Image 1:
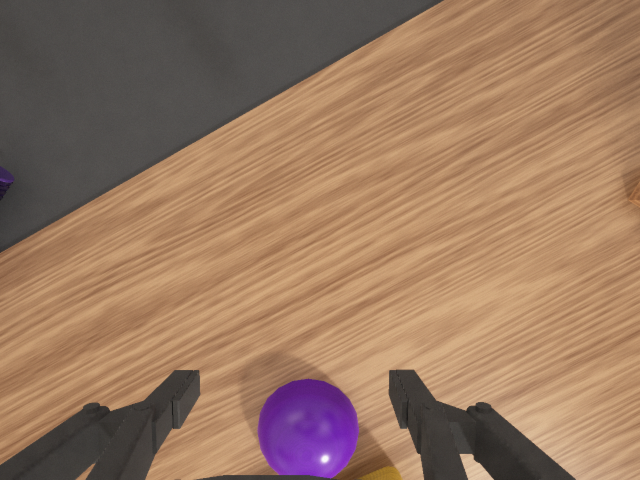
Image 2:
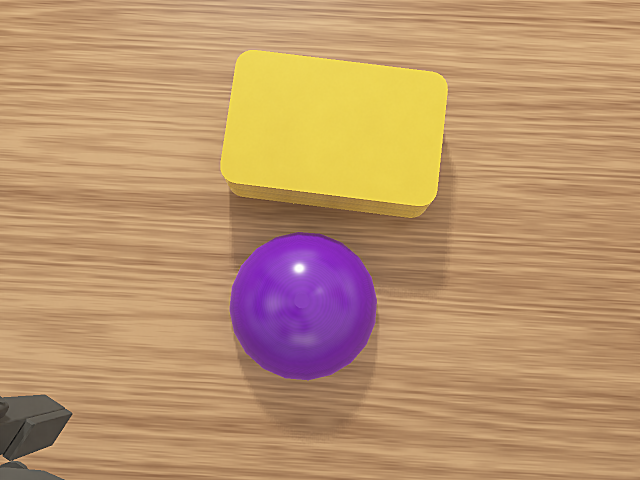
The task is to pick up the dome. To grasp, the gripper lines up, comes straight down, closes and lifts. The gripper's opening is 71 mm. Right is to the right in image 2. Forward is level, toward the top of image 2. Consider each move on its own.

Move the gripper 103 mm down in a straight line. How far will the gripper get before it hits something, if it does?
About 88 mm

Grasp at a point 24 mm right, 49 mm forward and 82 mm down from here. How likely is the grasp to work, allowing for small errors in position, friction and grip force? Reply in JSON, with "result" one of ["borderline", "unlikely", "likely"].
{"result": "likely"}
